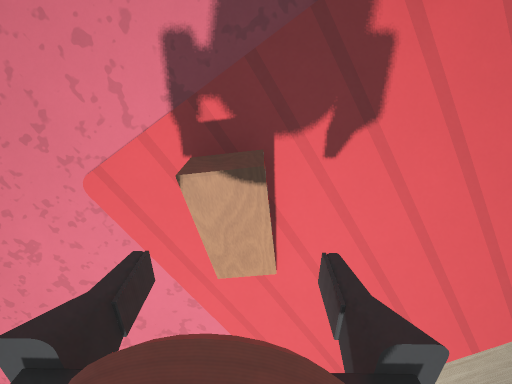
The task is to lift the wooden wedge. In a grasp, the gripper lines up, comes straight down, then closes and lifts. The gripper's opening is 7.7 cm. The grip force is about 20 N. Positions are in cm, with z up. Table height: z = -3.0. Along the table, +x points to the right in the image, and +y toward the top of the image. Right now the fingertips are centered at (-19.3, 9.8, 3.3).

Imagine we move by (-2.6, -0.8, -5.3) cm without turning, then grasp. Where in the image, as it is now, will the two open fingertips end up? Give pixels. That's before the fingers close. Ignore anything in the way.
(146, 221) and (262, 222)

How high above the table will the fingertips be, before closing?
1.0 cm

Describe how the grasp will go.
A finger hits the wooden wedge on the way in.
